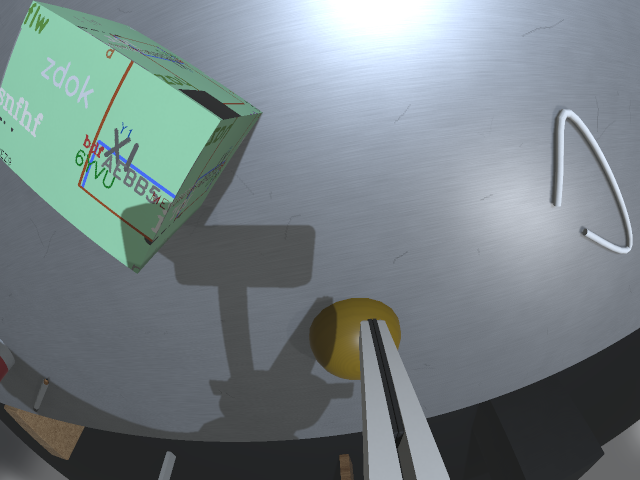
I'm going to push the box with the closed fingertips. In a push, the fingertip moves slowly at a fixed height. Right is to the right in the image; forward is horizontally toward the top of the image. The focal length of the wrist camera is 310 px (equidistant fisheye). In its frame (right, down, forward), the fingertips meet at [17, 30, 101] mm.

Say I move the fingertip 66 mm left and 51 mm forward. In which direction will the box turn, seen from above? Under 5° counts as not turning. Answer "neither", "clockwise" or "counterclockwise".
neither
